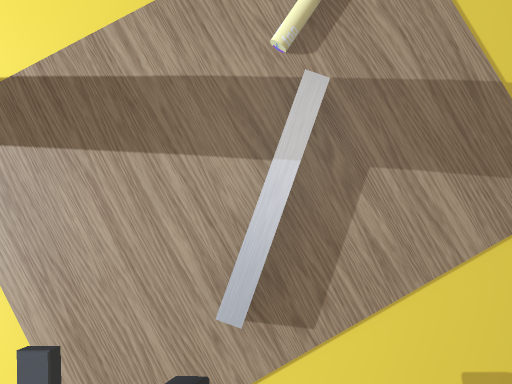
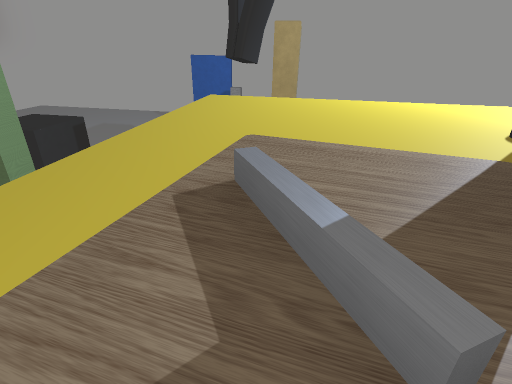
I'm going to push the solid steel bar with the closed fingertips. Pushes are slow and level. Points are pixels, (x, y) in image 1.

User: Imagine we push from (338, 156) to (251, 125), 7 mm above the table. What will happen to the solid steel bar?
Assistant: It slides, and turns counterclockwise by about 35° (seen from above).
